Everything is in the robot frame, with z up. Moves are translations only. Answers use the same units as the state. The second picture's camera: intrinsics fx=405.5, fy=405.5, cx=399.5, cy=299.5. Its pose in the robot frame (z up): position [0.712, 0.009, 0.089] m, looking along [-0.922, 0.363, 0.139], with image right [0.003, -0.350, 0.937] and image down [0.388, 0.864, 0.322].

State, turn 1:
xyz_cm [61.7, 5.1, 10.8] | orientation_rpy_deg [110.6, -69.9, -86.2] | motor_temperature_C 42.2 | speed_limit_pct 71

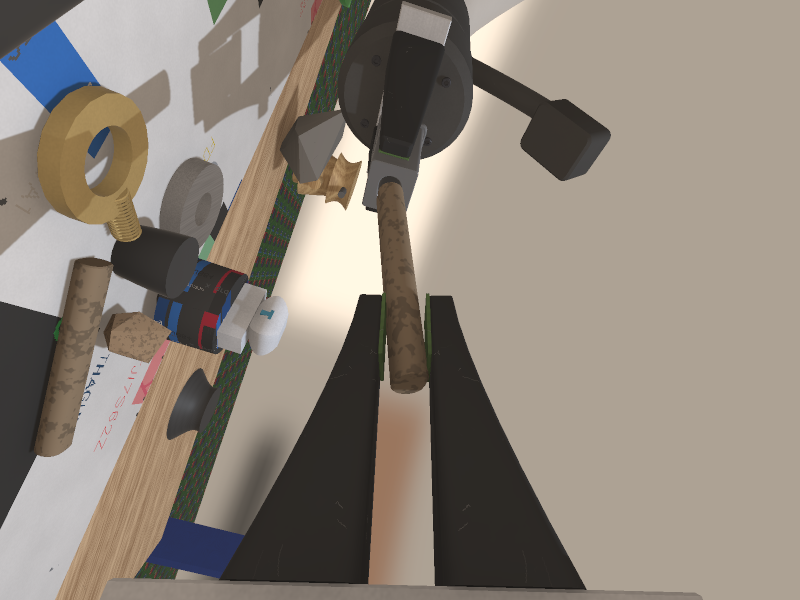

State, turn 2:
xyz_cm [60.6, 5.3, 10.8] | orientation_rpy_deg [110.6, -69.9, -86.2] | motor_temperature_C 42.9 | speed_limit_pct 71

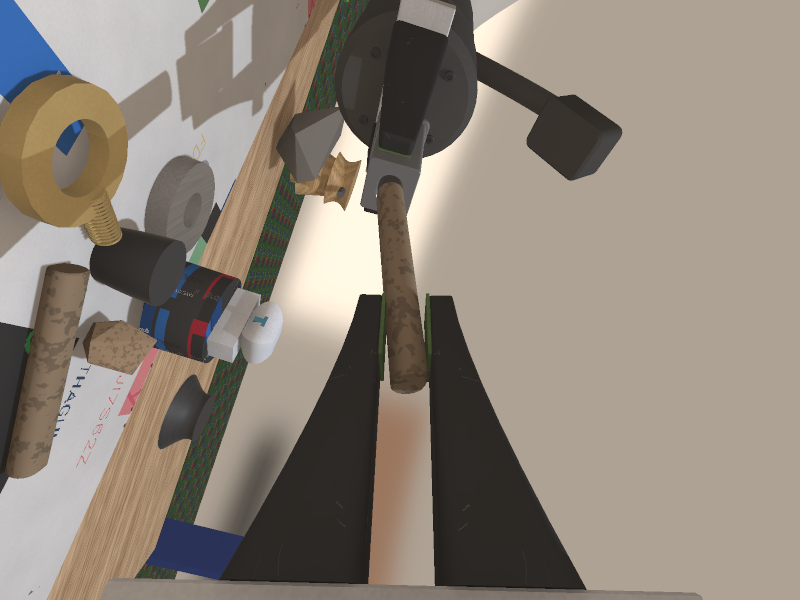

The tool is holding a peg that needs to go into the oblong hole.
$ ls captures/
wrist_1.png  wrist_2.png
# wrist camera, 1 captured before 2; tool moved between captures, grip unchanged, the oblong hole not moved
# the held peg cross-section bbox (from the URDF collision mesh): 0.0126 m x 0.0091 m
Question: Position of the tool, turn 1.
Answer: [61.7, 5.1, 10.8]
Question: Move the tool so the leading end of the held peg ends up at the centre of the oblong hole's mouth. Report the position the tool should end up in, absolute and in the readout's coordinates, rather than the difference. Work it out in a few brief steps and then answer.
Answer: Now at [60.6, 5.3, 10.8]
Move by [-1.1, 0.0, -0.1]
x: 60.6 - 1.1 = 59.5
y: 5.3 + 0.0 = 5.3
z: 10.8 - 0.1 = 10.7
Final answer: [59.5, 5.3, 10.7]
